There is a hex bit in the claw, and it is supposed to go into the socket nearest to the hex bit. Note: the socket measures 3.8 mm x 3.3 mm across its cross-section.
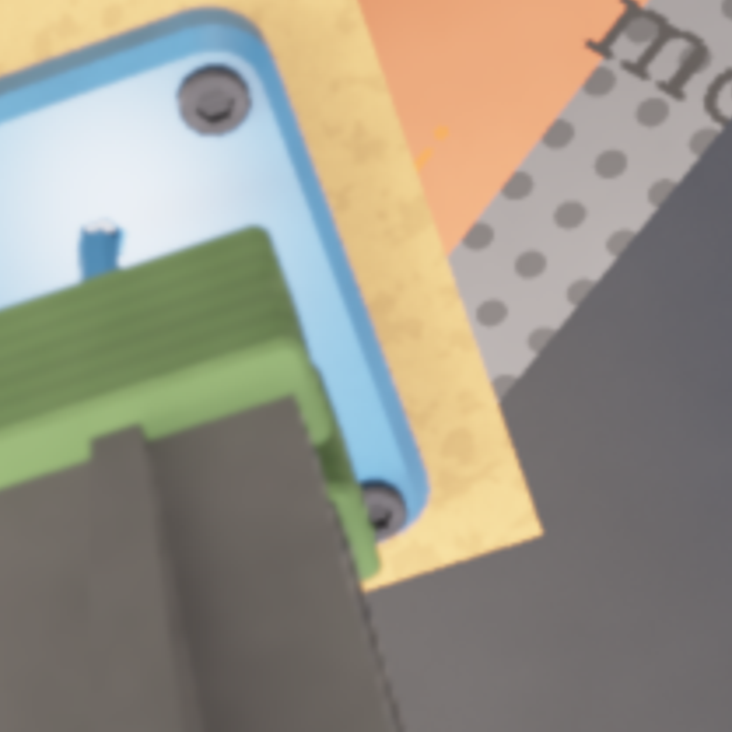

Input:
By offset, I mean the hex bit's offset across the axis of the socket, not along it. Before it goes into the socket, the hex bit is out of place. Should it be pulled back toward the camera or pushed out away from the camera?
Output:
Pushed out
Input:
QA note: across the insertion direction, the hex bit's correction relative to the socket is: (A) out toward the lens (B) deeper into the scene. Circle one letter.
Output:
B
